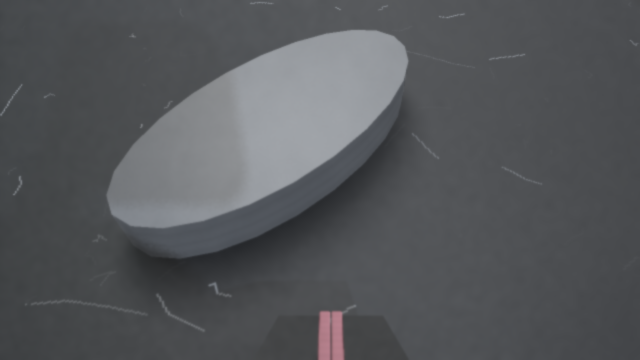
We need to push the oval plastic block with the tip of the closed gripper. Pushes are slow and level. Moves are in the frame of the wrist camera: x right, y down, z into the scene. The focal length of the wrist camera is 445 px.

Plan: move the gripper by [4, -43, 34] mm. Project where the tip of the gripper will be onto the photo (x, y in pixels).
[343, 129]

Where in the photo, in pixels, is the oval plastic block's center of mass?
[278, 128]

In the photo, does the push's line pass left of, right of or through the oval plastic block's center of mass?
Right of it

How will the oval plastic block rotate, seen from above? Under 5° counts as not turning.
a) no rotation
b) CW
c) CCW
c
